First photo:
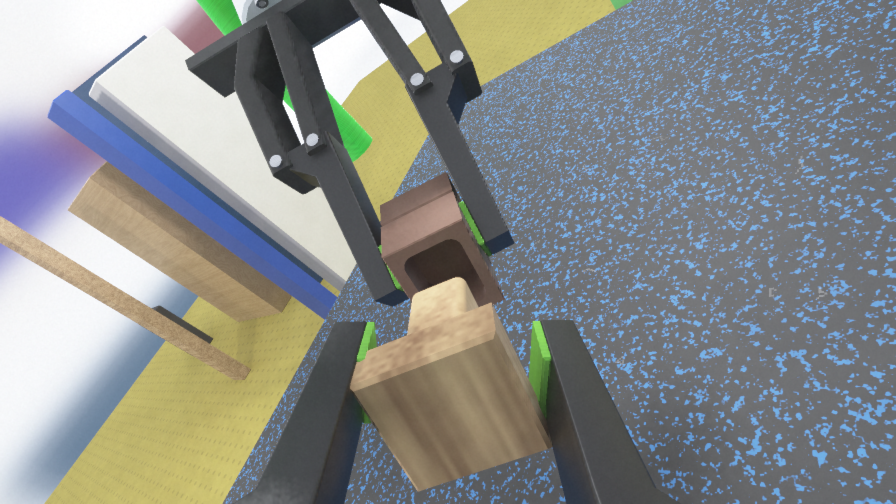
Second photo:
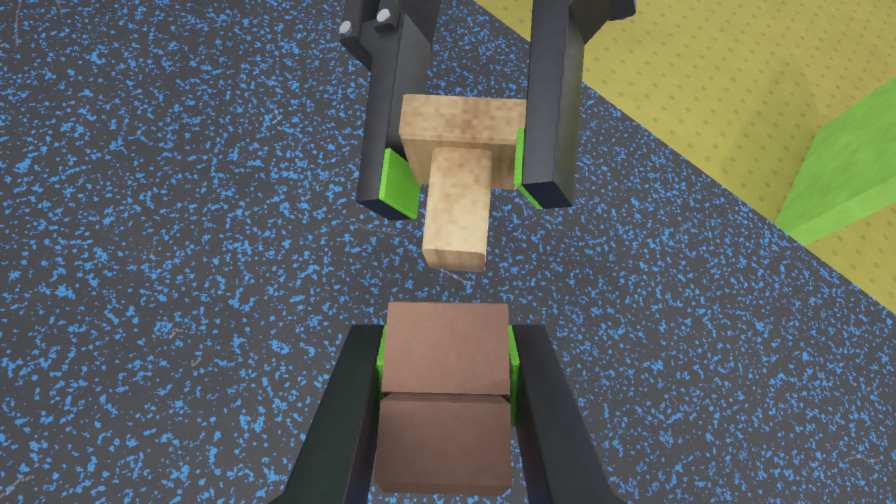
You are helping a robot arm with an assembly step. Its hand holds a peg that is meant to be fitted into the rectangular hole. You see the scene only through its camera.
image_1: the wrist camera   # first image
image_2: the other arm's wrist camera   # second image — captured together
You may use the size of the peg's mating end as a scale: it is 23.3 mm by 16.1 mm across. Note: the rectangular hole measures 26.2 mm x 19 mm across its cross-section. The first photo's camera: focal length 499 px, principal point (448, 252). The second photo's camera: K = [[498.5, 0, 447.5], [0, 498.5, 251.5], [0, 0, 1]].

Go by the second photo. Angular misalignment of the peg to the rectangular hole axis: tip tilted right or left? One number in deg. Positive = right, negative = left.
-3.7
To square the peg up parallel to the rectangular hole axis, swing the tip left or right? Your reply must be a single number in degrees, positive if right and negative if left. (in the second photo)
+3.7
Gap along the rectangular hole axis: 17.6 mm
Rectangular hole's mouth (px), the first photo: (446, 280)
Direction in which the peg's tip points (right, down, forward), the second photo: [-0.09, 0.97, -0.24]
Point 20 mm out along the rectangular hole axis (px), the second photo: (451, 251)
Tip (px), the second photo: (455, 261)
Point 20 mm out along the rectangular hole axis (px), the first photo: (455, 320)
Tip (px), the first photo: (452, 318)
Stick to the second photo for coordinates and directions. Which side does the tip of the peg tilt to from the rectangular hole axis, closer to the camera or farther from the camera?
Farther
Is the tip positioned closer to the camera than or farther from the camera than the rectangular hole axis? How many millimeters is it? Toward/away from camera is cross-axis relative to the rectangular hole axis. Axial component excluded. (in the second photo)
Farther, 1.0 mm
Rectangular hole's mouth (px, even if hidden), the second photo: (449, 323)
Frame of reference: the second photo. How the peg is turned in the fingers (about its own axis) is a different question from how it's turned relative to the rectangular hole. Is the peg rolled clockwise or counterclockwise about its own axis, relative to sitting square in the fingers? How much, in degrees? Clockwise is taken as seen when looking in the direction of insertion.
Counterclockwise, 24.0°
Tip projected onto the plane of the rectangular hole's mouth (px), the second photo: (453, 324)
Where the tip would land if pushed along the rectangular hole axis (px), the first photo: (445, 283)
